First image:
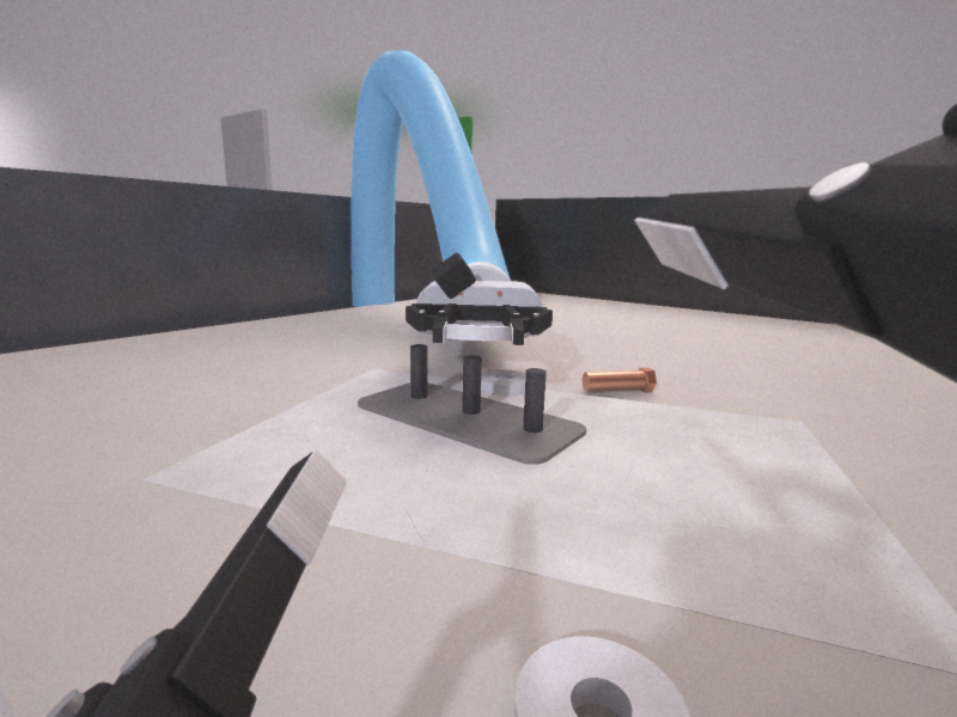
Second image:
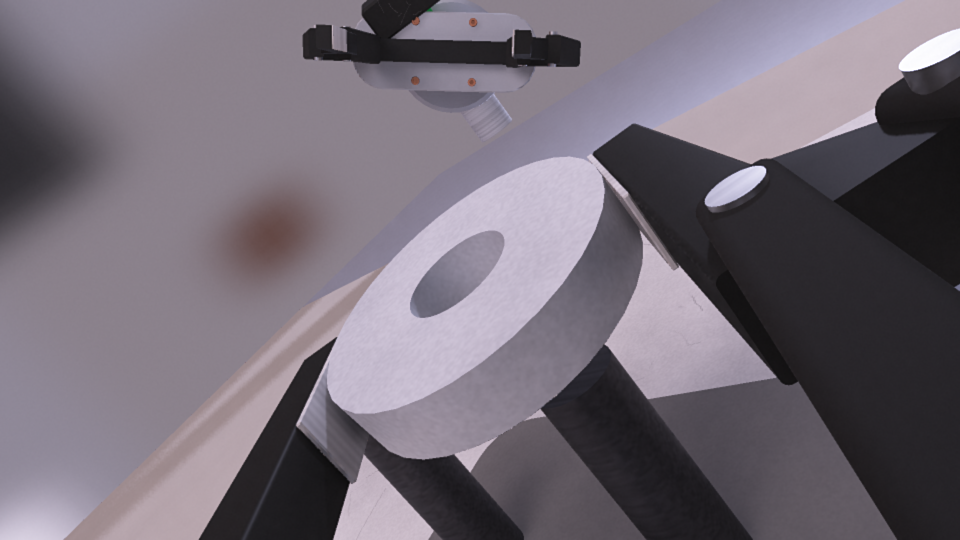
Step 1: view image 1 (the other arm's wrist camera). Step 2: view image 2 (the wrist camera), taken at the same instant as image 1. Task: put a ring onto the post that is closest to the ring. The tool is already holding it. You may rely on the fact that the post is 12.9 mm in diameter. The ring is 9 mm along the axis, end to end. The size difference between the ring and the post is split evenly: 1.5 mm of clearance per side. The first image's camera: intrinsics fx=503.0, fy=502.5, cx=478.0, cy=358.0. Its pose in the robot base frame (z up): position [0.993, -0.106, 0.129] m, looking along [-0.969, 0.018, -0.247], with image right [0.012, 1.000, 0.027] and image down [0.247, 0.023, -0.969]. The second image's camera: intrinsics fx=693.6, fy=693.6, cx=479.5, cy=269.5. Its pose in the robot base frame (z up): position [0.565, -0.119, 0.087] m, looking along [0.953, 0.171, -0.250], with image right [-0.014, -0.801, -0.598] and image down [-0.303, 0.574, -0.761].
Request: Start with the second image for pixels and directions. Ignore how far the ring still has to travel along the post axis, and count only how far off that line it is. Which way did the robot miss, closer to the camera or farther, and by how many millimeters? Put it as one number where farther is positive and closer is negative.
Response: +1 mm
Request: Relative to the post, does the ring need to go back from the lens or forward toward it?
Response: Forward toward the lens, 1 mm.
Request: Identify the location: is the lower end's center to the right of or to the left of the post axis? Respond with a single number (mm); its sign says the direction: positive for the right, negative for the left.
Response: -3
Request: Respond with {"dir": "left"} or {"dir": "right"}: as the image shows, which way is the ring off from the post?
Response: {"dir": "left"}
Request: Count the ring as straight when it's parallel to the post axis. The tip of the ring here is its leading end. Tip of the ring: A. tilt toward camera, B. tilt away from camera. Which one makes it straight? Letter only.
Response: A
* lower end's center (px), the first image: x=478, y=339
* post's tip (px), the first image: x=472, y=357
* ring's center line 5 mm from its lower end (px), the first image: x=478, y=332
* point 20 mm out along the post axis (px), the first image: x=473, y=329
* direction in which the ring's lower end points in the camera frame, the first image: [-0.04, 1.00, 0.08]
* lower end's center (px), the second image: x=497, y=318
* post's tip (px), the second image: x=571, y=374
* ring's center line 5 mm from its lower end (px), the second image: x=475, y=294
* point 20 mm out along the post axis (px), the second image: x=487, y=266
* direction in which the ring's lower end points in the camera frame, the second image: [0.60, 0.69, 0.40]
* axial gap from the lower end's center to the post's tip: 13 mm
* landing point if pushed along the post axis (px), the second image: x=551, y=387
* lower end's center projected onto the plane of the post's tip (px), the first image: x=477, y=357
